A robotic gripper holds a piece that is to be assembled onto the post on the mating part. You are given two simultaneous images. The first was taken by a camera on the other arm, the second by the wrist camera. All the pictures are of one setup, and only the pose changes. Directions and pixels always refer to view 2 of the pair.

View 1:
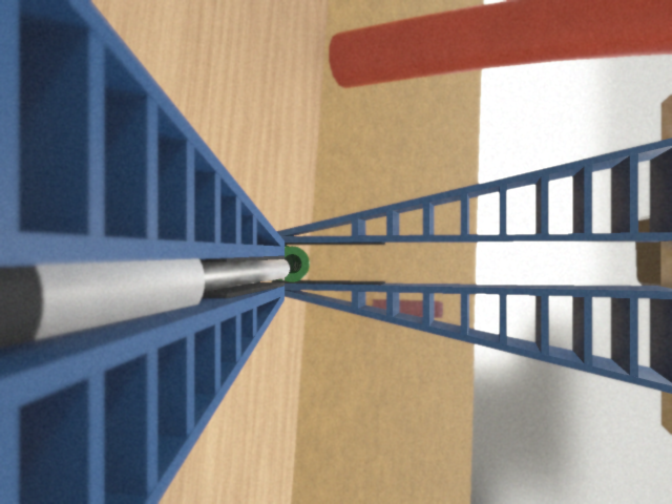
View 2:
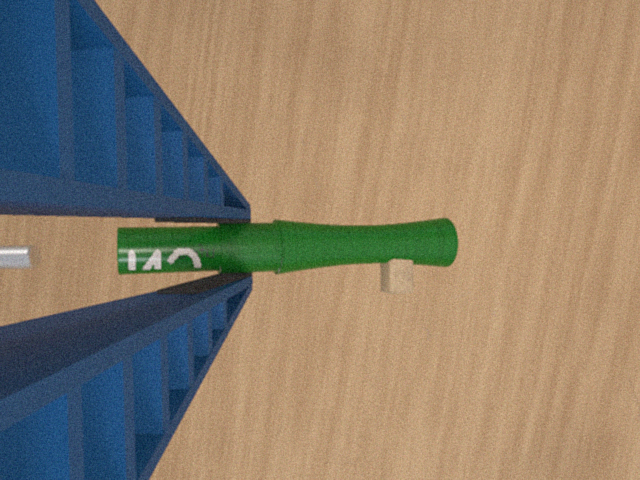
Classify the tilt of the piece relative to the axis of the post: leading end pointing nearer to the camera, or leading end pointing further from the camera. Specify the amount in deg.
22° nearer
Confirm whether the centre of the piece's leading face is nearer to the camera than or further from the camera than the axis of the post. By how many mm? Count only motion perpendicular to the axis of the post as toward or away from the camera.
1 mm further

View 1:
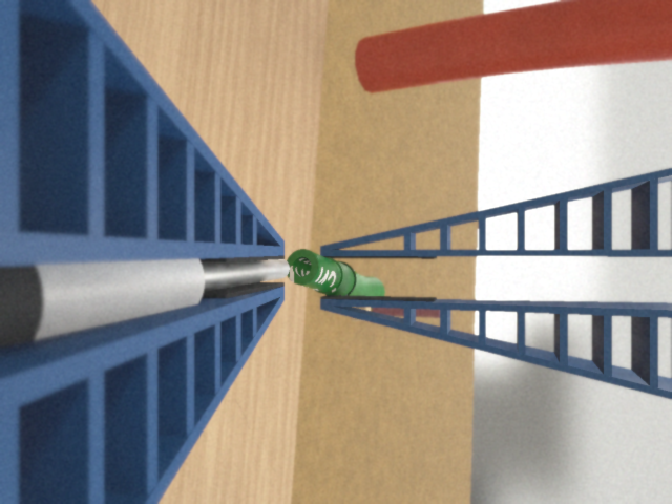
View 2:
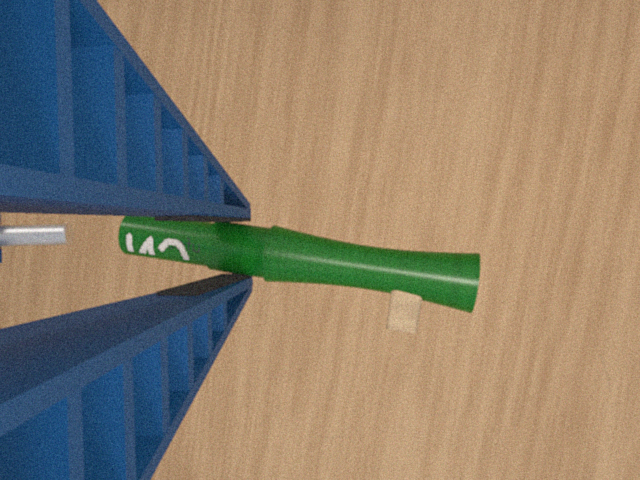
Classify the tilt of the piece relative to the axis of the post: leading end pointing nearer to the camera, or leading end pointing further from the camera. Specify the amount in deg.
7° further
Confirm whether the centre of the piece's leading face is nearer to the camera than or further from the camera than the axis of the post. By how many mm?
2 mm nearer

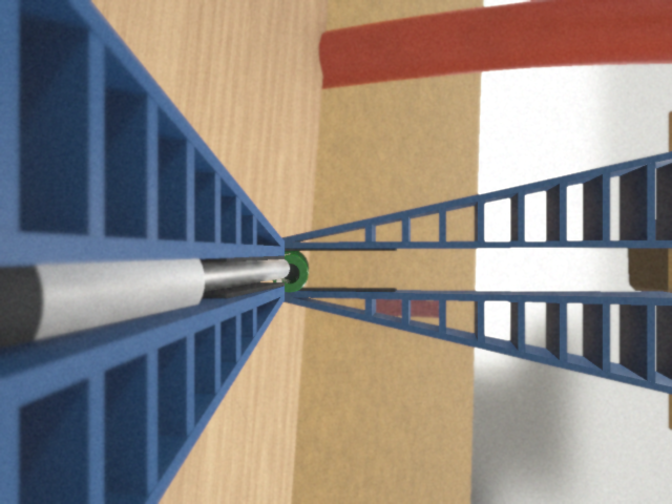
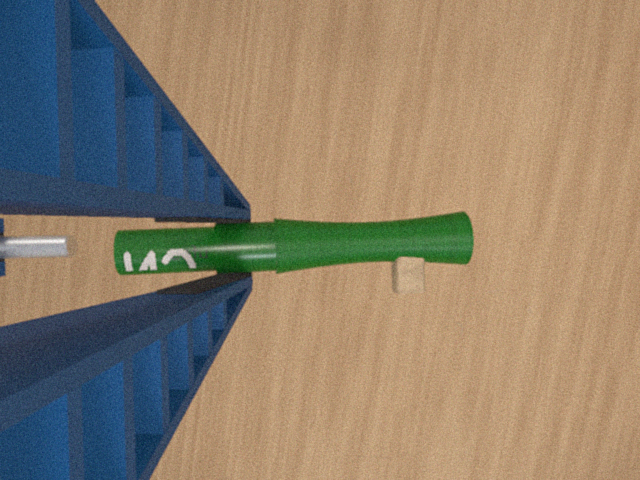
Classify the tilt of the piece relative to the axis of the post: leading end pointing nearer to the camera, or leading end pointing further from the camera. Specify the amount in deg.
15° nearer
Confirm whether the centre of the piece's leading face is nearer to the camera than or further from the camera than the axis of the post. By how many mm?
0 mm

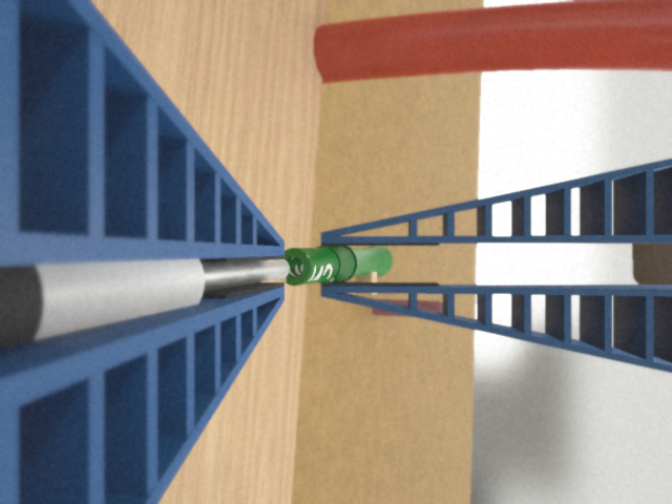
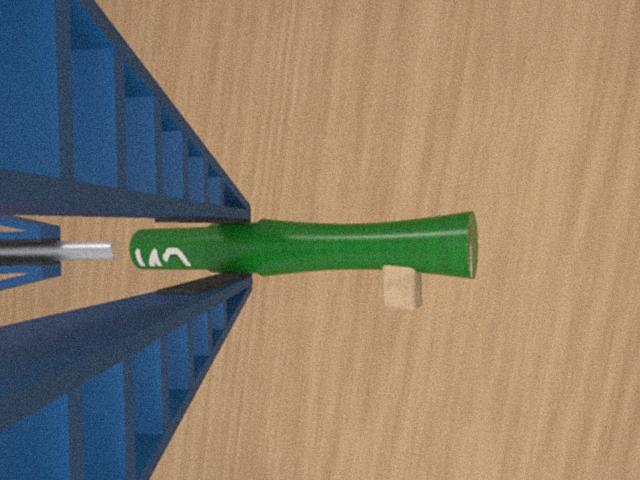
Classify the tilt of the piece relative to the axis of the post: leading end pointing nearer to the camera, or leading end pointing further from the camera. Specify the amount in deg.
10° further
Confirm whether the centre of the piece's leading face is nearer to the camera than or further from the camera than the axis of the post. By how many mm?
1 mm nearer

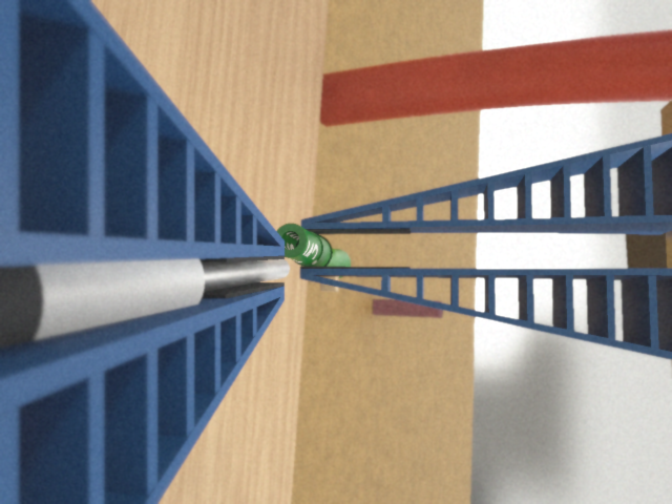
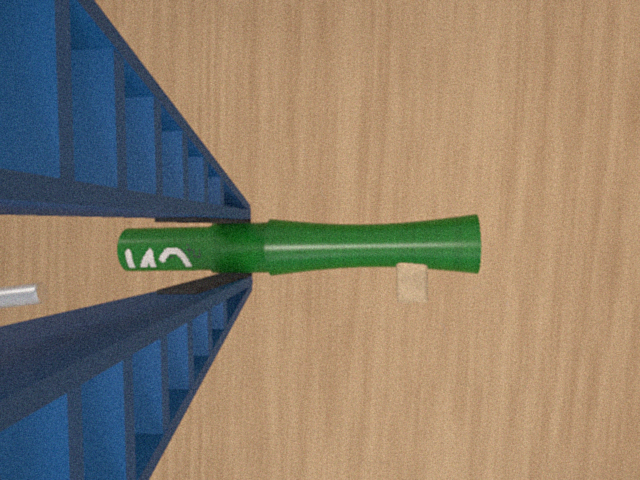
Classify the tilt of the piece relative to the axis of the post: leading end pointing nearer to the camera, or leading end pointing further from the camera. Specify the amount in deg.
0°
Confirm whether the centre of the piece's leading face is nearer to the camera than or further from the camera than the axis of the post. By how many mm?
3 mm further
